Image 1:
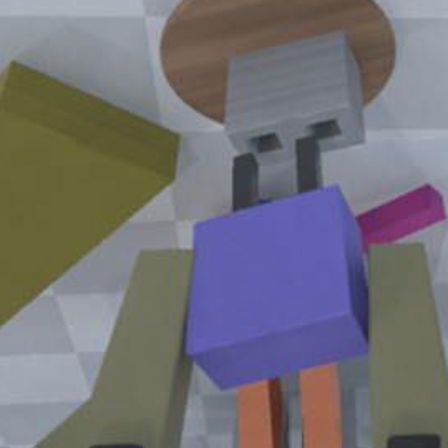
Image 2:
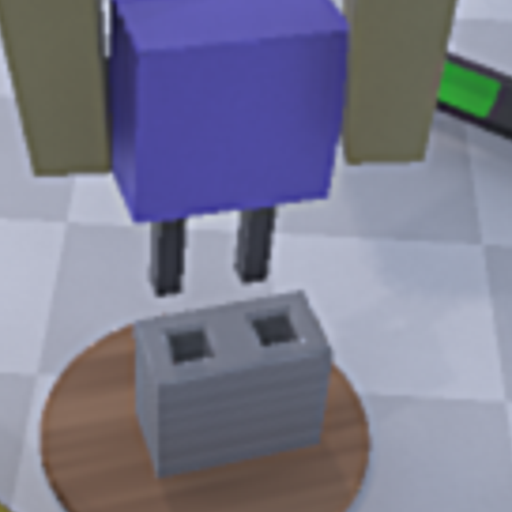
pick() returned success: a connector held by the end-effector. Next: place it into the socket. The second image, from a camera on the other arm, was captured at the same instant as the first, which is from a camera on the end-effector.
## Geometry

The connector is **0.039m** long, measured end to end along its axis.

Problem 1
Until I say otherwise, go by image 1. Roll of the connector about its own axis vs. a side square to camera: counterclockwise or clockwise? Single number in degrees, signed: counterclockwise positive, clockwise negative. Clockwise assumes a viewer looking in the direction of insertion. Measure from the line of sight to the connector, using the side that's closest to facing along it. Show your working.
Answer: Across its tip, its midline runs from (236, 162) to (316, 140)
Square to the camera, that would run from (233, 154) to (318, 149)
So it's rolled about 19° counterclockwise
=> 19
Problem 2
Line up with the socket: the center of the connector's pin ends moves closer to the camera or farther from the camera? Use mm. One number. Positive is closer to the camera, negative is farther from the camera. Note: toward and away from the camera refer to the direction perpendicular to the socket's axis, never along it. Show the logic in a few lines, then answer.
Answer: Image 1: tip at (276, 151), socket at (296, 139)
Image 2: tip at (208, 280), socket at (233, 334)
Let g be the gap along the axis, d the offset away from image 1's camera, and s the offset to the right in image 1
s ≈ -3.7 mm
In image 1 it looks 2.2 mm out along the axis: 0.79 g + 0.62 d + 0.01 s = 2.2
In image 2 it looks 7.0 mm out along the axis: 0.7 g - 0.71 d + 0.01 s = 7.0
Solving: g = 6.0 mm, d = -4.0 mm
=> -4.0
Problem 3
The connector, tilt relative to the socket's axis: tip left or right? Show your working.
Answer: Tip at (276, 151)
30 mm back along its center line: (281, 298)
If it were straight, that would be at (274, 304)
The difference has a component of 6.6 px right
At about 6.41 px/mm, that's 6.6 / 6.41 = 1.0 mm
Its tail end leans asin(1.0 / 30) = 2° that way, so its tip points left
=> Left
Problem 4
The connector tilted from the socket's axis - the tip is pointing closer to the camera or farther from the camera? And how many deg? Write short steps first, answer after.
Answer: If it were straight, the connector would be seen about 53° from end-on
It's seen about 49° from end-on
Its tail end leans 53 - 49 = 4° closer to the camera, so its tip points farther from the camera
=> Farther, 4°
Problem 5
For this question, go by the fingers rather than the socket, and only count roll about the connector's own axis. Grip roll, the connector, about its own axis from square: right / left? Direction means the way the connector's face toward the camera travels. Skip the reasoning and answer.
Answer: Left
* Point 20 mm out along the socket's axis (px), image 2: (240, 221)
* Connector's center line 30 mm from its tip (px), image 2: (225, 83)
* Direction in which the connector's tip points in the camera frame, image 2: [-0.05, 0.71, 0.71]
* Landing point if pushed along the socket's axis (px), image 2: (207, 312)
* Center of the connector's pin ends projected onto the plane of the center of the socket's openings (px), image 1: (276, 126)
